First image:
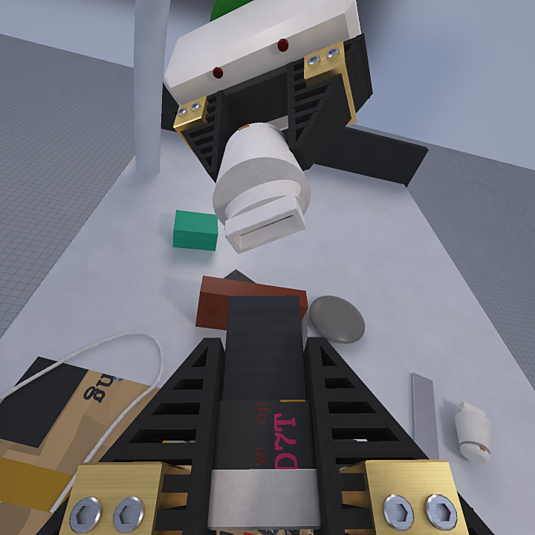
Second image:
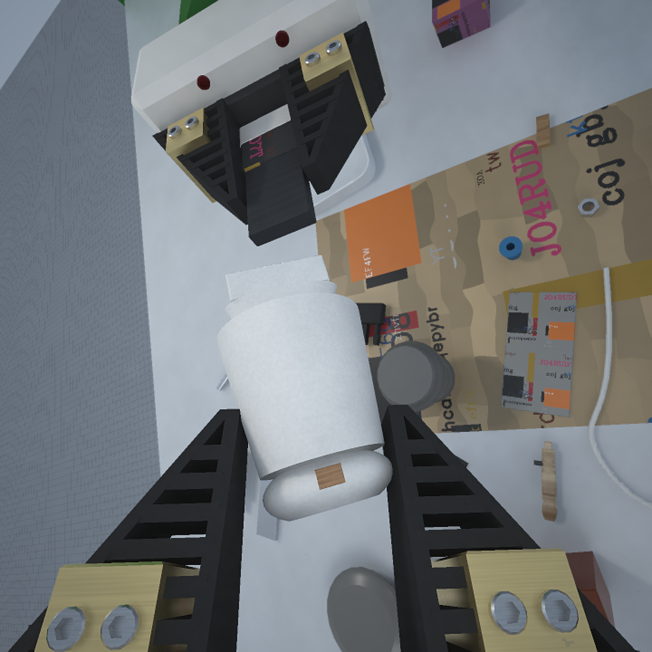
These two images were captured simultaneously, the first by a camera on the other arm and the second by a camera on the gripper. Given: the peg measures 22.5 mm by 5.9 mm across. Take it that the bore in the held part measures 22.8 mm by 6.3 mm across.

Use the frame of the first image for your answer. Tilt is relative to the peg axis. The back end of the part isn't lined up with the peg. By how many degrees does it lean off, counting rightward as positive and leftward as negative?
-4.4°

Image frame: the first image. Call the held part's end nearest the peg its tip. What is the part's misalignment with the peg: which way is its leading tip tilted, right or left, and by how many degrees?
Right, 4.4 degrees

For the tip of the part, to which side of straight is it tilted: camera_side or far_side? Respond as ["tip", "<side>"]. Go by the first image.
["tip", "camera_side"]

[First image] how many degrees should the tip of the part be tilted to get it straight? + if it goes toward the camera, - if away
-7.4°

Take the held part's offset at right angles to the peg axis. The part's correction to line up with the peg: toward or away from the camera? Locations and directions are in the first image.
Away
